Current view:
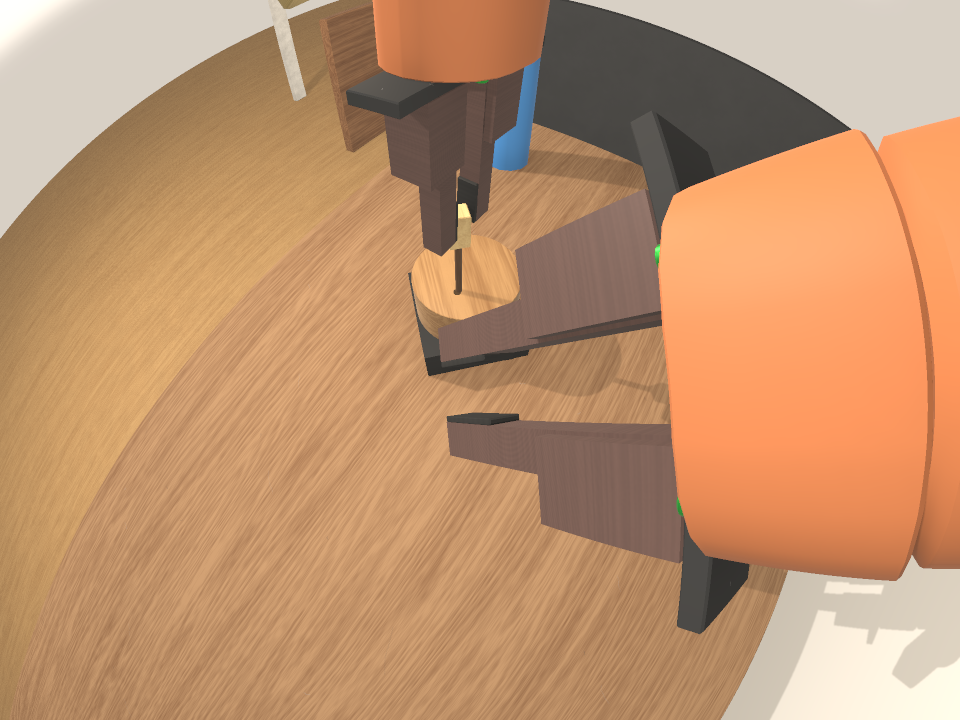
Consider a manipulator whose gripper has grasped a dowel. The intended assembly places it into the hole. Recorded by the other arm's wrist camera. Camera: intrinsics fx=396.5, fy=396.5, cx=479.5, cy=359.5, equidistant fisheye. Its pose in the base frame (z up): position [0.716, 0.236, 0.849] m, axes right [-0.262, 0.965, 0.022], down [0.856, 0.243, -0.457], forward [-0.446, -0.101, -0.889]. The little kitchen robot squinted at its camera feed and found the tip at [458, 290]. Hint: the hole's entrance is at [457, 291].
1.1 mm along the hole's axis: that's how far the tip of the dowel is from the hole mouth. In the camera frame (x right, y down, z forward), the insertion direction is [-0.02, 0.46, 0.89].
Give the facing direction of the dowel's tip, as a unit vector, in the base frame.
[0.00, -0.01, -1.00]
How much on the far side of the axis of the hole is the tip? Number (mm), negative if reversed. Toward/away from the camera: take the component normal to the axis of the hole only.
0.7
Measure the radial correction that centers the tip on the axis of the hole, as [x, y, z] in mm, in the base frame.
[1.0, -0.7, 0.0]
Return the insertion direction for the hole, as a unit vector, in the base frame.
[0.00, 0.00, -1.00]
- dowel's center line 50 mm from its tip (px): [458, 234]
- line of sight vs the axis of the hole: 37°
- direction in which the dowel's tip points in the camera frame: [-0.03, 0.45, 0.89]
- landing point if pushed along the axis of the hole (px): [458, 291]
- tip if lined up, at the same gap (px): [457, 290]
